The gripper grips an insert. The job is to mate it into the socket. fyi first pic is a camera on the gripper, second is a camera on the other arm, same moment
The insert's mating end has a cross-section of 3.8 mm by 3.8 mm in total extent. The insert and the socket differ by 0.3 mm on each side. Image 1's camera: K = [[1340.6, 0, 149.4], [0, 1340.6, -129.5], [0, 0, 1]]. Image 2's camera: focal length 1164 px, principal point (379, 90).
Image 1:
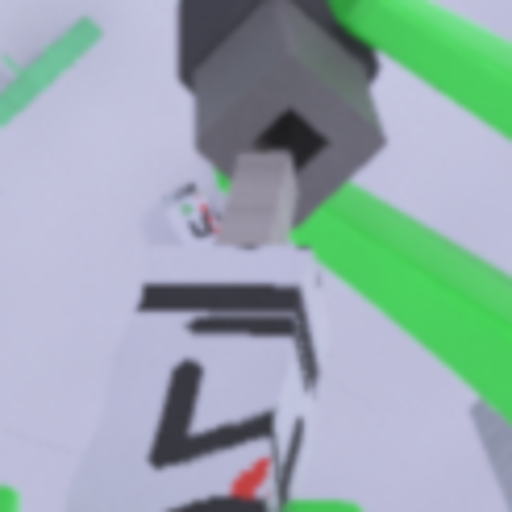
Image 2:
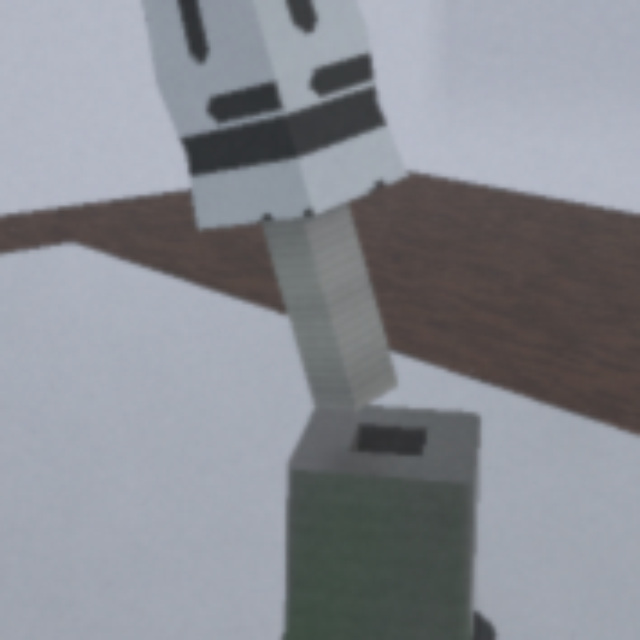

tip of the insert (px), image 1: (268, 172)
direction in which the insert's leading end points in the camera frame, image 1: [0.23, -0.44, 0.87]
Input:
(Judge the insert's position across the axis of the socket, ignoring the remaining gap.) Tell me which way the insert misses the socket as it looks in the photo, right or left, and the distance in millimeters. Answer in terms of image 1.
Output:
Left, 2 millimeters
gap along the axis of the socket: 2 mm
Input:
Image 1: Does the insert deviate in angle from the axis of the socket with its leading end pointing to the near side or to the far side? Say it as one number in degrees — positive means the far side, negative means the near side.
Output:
-11
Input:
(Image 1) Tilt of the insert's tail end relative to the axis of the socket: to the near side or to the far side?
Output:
far side
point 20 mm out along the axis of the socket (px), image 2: (397, 118)
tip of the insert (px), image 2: (357, 397)
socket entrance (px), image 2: (389, 439)
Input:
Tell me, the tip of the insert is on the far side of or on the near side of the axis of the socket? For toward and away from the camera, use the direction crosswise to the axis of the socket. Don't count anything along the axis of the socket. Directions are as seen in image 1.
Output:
far side
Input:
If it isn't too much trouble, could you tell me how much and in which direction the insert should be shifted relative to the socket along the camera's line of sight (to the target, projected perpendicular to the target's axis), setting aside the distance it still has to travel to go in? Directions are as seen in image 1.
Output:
1 mm toward the camera
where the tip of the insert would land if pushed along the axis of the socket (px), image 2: (356, 433)
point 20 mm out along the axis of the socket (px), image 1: (313, 286)
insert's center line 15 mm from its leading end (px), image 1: (233, 317)
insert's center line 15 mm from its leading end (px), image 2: (291, 166)
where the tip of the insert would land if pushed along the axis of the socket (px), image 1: (266, 158)
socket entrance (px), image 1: (290, 143)
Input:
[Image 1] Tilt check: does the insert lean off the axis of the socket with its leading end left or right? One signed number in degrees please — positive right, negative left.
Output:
13
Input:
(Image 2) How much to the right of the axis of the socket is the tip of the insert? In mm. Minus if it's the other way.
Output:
-2
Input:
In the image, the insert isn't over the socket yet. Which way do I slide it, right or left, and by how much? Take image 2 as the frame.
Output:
Right, 2 mm
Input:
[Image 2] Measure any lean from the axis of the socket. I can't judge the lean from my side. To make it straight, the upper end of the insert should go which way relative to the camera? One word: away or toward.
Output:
toward
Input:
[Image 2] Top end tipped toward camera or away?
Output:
away
